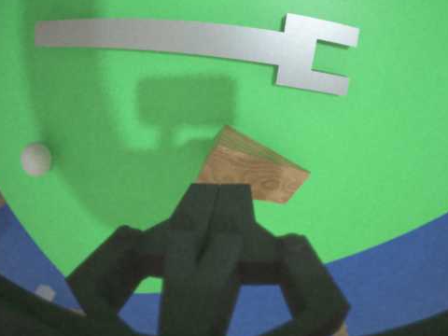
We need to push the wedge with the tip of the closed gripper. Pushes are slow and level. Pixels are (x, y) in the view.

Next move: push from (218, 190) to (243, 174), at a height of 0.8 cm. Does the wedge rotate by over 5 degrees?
Yes
